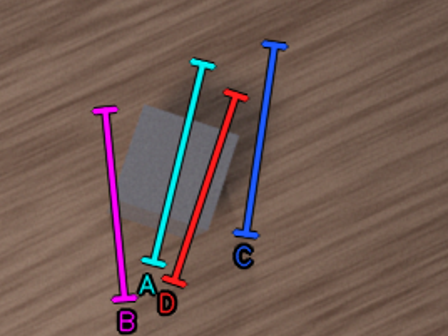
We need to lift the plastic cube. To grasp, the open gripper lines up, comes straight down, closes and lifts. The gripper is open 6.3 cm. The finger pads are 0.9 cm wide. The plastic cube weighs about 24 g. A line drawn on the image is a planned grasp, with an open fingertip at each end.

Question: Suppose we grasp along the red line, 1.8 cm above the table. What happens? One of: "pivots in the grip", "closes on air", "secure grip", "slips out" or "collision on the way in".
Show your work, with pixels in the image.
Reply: Open fingertips: (174, 281) and (236, 95)
Way in: clear.
The fingers overlap it by 1.2 cm from their tips.
Width at the pads: 2.9 cm
Once gripped, the pads press on it head-on.
Weight: about 24 g
Center of mass: (168, 177), 1.3 cm horizontally from the middle of where it's gripped
The pads can hold that.
Answer: secure grip
